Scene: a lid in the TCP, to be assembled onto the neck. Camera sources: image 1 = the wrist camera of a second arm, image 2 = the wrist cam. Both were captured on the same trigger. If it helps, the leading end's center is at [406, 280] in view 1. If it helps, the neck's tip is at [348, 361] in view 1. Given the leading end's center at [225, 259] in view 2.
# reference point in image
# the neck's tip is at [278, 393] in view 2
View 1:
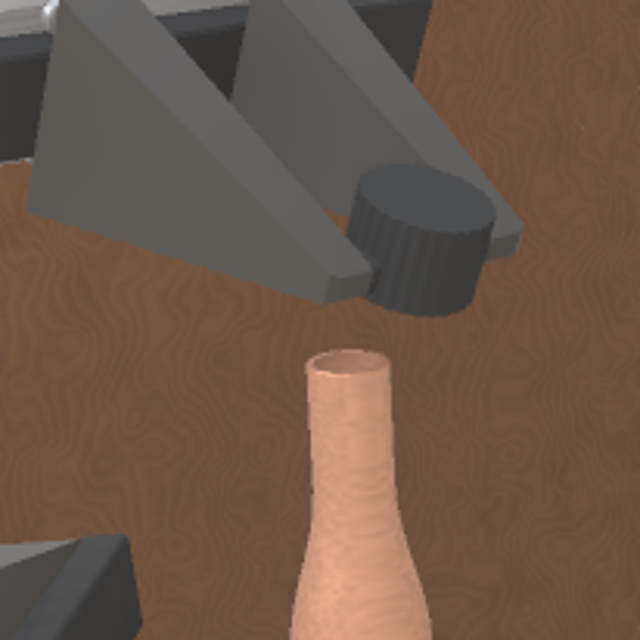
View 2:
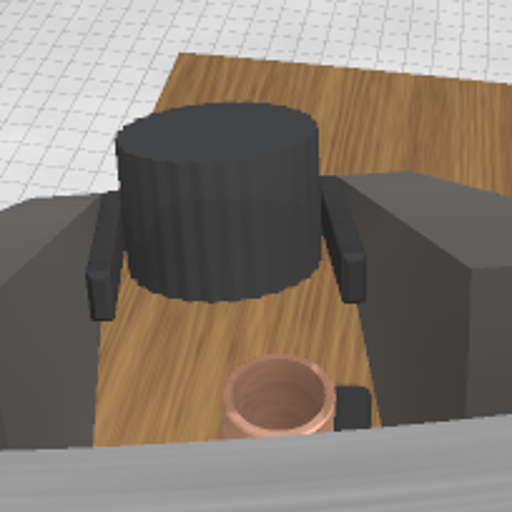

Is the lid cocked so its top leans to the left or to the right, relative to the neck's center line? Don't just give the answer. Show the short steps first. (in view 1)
Leading end at [406, 280]
10 mm back along its center line: [423, 214]
If it were straight, that would be at [403, 205]
The difference has a component of 19.5 px to the right
At about 7.9 px/mm, that's 19.5 / 7.9 = 2.5 mm
Its top leans asin(2.5 / 10) = 14° that way, so its leading end points to the left
Answer: right
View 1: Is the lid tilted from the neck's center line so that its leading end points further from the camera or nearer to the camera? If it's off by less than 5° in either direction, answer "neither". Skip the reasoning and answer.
further
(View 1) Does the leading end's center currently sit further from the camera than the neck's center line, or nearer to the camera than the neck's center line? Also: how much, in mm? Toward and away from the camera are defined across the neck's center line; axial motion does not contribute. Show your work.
View 1: leading end at [406, 280], neck at [348, 361]
View 2: leading end at [225, 259], neck at [278, 393]
Let g be the gap along the axis, d the offset away from view 1's camera, and s the offset to the right in view 1
s ≈ 8.0 mm
In view 1 it looks 10.1 mm out along the axis: 0.95 g + 0.31 d = 10.1
In view 2 it looks 12.2 mm out along the axis: 0.64 g - 0.61 d + 0.48 s = 12.2
Solving: g = 11.3 mm, d = -1.9 mm
Answer: nearer, 1.9 mm
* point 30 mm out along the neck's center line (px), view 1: [337, 137]
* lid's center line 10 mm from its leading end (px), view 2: [217, 156]
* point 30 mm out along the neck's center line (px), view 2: [281, 139]
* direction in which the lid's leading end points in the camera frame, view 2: [0.08, 0.94, 0.33]
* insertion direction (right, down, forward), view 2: [0.05, 0.78, 0.62]
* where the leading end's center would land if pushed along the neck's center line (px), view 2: [228, 342]
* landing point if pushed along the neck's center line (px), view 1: [409, 363]
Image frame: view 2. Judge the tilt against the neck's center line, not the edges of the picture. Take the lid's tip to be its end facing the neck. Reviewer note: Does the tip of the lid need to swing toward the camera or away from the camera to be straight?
The tip needs to swing 19° away from the camera.
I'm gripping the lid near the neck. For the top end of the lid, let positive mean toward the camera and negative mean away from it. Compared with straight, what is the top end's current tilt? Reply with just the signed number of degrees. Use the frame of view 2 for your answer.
-19
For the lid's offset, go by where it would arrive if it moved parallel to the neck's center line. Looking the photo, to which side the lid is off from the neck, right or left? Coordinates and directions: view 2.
Left
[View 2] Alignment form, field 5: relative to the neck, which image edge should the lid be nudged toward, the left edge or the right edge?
Right edge
